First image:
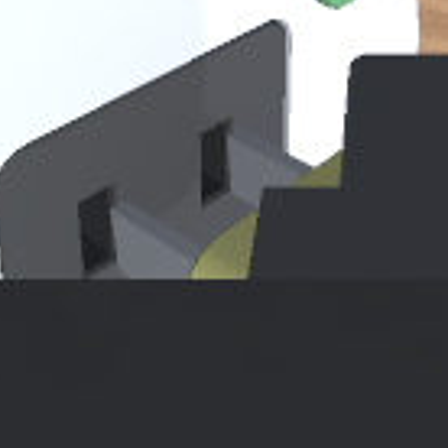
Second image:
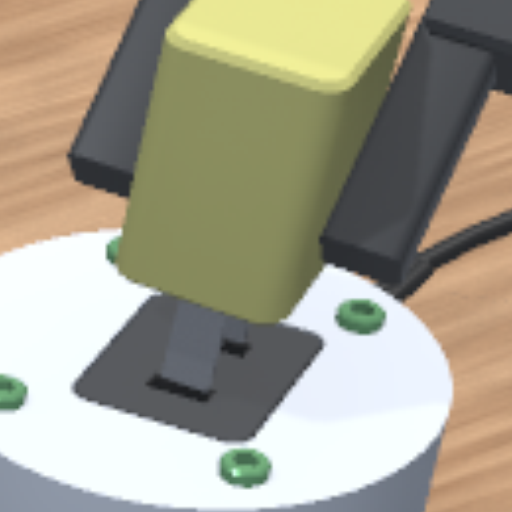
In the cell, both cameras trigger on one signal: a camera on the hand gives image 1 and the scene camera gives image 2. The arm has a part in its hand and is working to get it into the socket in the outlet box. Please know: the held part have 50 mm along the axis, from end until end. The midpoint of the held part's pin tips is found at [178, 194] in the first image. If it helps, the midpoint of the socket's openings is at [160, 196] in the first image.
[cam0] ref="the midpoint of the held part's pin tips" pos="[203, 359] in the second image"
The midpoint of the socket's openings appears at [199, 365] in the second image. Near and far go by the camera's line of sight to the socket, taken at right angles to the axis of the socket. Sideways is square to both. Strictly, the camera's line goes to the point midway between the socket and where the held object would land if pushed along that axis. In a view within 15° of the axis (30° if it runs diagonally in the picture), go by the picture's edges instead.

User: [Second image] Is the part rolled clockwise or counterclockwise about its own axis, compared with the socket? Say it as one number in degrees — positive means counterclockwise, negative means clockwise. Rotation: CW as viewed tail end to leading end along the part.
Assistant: 1.2
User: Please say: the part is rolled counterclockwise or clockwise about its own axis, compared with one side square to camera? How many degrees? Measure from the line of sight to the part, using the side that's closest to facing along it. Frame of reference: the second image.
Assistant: Clockwise, 13.4°
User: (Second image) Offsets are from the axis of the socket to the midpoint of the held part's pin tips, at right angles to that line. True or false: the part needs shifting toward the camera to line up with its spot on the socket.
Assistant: False
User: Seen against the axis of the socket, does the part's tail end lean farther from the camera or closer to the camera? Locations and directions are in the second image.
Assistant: Closer
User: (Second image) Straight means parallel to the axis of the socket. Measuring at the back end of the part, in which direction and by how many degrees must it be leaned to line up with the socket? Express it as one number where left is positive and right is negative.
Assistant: +3.5°
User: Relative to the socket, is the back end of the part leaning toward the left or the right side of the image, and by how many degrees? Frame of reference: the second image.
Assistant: Toward the right side, 3.5 degrees
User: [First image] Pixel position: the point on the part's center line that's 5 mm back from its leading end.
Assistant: [218, 219]
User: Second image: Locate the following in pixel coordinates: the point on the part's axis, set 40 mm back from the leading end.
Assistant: [272, 86]
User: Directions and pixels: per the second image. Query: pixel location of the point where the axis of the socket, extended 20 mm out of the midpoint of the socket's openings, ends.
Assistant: [223, 229]
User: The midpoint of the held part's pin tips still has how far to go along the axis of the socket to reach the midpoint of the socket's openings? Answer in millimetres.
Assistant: 1.5 mm
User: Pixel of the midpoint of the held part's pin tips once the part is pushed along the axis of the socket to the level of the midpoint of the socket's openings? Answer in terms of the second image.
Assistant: [201, 369]
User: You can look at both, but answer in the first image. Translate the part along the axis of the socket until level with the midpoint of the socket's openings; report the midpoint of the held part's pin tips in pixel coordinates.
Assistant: [166, 186]
